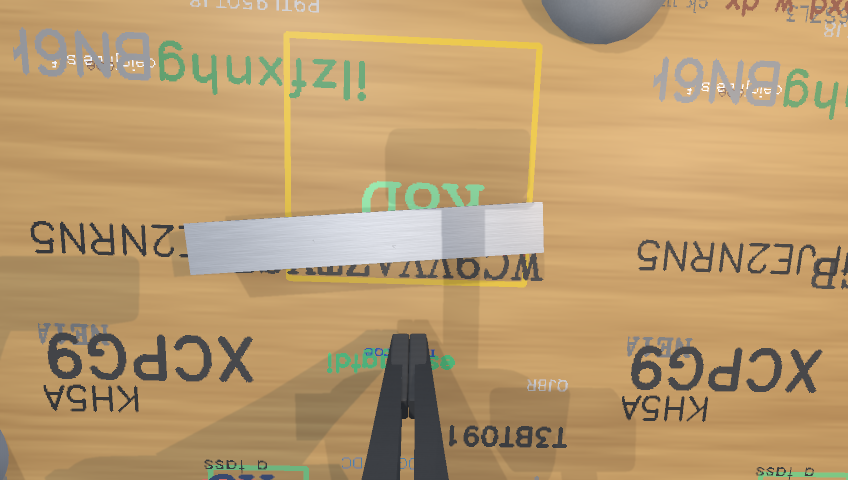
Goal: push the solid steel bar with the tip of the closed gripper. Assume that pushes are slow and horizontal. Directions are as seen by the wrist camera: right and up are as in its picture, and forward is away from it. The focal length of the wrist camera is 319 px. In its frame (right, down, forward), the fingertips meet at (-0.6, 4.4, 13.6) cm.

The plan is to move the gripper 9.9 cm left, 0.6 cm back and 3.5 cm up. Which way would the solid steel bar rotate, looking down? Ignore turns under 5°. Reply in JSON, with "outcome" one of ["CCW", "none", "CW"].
{"outcome": "none"}
